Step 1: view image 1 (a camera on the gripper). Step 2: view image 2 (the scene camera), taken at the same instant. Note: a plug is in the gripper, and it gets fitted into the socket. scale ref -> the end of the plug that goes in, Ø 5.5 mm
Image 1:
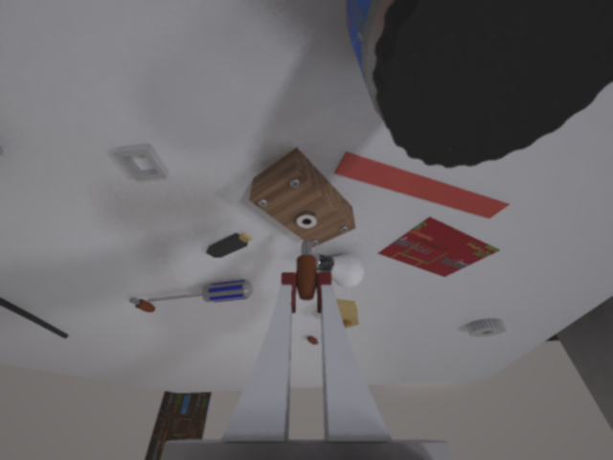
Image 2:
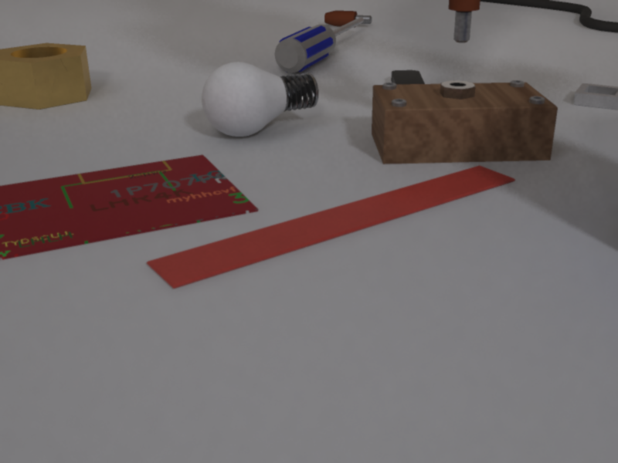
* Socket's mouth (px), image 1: (306, 221)
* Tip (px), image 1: (306, 242)
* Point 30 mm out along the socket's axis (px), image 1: (306, 266)
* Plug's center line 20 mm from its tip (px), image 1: (306, 275)
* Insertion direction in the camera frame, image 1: [0.00, -0.78, 0.62]
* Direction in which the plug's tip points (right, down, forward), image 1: [0.00, -0.79, 0.62]
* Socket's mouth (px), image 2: (457, 84)
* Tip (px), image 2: (461, 41)
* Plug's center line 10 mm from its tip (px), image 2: (463, 11)
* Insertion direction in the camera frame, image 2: [0.01, 0.90, 0.43]
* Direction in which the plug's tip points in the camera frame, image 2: [0.01, 0.90, 0.43]
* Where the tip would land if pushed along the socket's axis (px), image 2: (458, 84)
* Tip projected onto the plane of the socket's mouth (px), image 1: (306, 221)
